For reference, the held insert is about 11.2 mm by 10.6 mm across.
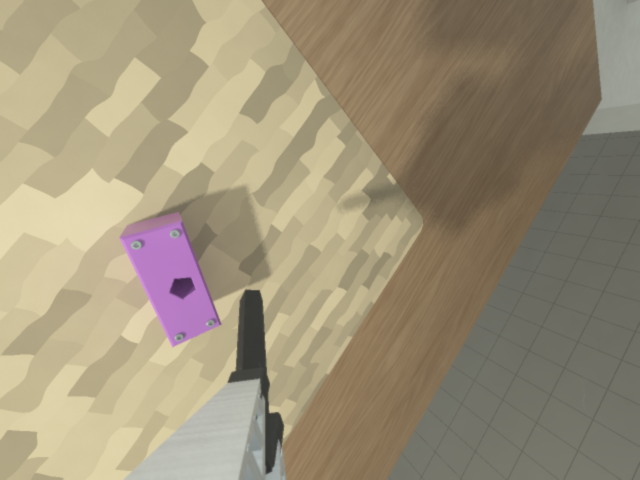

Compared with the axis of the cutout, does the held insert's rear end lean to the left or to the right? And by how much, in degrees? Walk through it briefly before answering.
Tip at (251, 297)
30 mm back along its center line: (251, 347)
If it were straight, that would be at (273, 328)
The difference has a component of 26.5 px to the left
At about 2.68 px/mm, that's 26.5 / 2.68 = 9.9 mm
Its rear end leans asin(9.9 / 30) = 19° that way, so its tip points to the right
Answer: Left, 19°
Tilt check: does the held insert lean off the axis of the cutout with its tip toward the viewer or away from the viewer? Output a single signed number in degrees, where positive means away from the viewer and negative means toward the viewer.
-9
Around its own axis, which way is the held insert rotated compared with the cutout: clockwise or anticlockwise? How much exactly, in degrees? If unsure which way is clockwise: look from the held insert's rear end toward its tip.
0°
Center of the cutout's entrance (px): (183, 287)
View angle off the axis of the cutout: 23°
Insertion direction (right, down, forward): [-0.51, -0.23, 0.83]
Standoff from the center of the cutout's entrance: 37.1 mm
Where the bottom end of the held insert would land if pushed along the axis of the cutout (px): (234, 272)
